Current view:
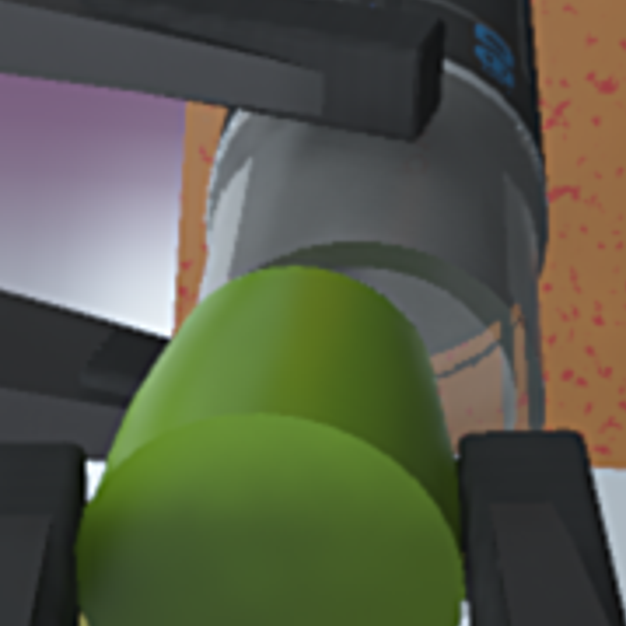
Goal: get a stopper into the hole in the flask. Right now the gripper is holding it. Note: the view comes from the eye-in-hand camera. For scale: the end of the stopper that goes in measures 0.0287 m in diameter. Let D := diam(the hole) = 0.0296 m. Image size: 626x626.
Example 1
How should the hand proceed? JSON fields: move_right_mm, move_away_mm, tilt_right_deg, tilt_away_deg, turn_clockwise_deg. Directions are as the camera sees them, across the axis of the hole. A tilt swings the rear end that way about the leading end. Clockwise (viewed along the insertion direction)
{"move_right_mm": 5.8, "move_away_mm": 9.4, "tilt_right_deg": 1, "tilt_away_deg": 0, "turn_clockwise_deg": 0}
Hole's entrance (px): [362, 403]
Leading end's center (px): [301, 386]
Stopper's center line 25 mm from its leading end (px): [270, 566]
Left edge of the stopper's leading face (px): [168, 368]
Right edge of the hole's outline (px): [515, 422]
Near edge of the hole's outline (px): [376, 268]
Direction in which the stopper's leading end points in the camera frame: [0.10, -0.29, 0.95]
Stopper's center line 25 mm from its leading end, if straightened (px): [278, 566]
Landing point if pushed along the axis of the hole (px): [311, 311]
